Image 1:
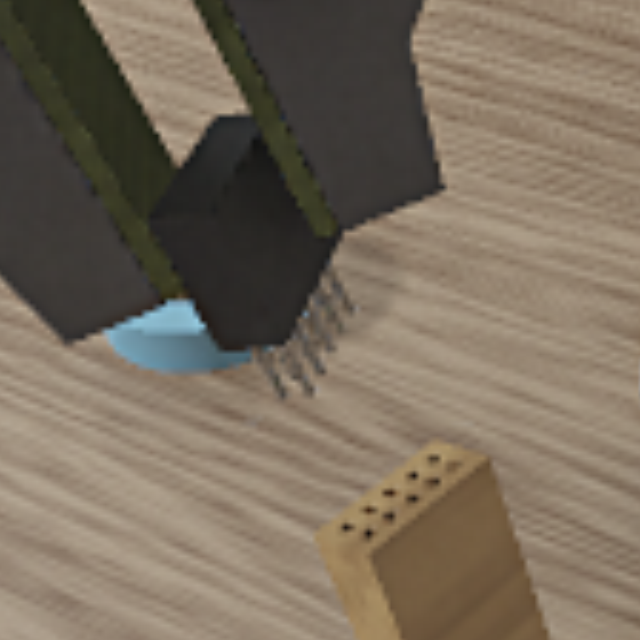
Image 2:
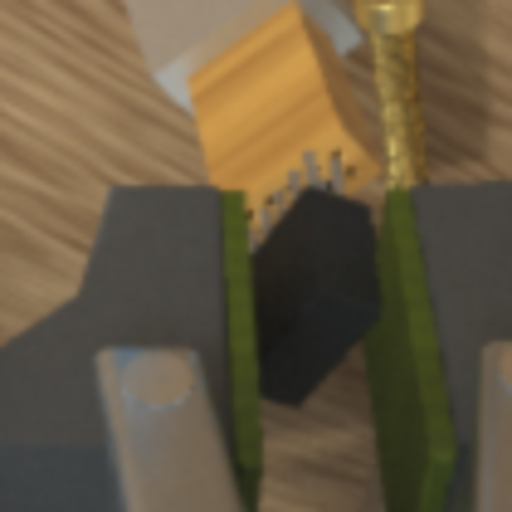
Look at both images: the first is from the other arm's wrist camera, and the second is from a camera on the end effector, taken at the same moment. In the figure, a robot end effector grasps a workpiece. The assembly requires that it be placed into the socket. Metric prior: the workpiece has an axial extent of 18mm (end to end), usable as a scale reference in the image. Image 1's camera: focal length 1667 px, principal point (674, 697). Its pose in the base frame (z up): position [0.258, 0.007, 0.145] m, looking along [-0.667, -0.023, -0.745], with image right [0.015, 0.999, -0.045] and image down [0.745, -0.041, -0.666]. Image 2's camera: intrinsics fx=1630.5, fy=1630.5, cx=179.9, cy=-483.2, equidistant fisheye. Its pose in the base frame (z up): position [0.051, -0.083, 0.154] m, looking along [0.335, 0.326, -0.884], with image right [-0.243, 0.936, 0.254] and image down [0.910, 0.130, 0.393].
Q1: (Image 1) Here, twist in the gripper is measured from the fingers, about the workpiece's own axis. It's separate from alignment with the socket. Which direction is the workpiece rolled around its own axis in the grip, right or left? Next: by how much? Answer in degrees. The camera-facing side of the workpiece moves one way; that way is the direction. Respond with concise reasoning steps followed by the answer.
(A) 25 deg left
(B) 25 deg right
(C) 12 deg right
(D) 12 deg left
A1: Across its tip, its midline runs from (299, 355) to (336, 351)
Square in the fingers, that would run from (298, 361) to (337, 345)
So it's rolled about 25° left
Final answer: A
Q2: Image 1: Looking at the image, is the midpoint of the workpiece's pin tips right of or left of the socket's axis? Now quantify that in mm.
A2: left, 2.2 mm
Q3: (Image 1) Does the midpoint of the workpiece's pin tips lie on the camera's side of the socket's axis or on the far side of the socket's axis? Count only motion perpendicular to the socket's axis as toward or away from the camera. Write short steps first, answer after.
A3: Image 1: tip at (317, 353), socket at (402, 495)
Image 2: tip at (292, 197), socket at (301, 194)
Let g be the gap along the axis, d the offset away from image 1's camera, and s the offset to the right in image 1
s ≈ -2.2 mm
In image 1 it looks 13.0 mm out along the axis: 0.86 g + 0.5 d = 13.0
In image 2 it looks 0.0 mm out along the axis: 0.64 g - 0.76 d + 0.12 s = 0.0
Solving: g = 10.3 mm, d = 8.3 mm
Final answer: far side
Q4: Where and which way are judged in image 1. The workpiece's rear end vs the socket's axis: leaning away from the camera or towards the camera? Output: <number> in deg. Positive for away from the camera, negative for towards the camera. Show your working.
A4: Tip at (317, 353)
10 mm back along its center line: (260, 251)
If it were straight, that would be at (273, 240)
The difference has a component of 4.8 px towards the camera
At about 4.95 px/mm, that's 4.8 / 4.95 = 1.0 mm
Its rear end leans asin(1.0 / 10) = 6° that way, so its tip points away from the camera
Final answer: -6
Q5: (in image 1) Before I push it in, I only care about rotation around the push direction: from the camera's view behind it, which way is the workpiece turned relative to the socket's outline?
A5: Counterclockwise
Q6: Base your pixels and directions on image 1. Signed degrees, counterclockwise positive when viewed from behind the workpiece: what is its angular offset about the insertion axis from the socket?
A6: +25
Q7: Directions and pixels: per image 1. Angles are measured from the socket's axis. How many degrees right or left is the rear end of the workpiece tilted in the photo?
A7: 7° left.
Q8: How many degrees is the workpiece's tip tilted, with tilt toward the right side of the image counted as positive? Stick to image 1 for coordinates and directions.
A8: 7°
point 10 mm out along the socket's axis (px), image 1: (361, 390)
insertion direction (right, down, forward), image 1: [0.21, 0.74, 0.64]
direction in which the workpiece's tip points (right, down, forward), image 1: [0.29, 0.63, 0.72]
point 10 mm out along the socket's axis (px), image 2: (323, 260)
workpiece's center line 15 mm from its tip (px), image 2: (305, 326)
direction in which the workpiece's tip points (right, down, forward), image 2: [-0.02, -0.35, 0.94]
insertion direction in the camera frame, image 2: [-0.13, -0.24, 0.96]
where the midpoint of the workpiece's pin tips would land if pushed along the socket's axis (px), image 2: (271, 129)
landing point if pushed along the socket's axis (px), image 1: (359, 458)
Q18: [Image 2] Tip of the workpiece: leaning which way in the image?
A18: Right
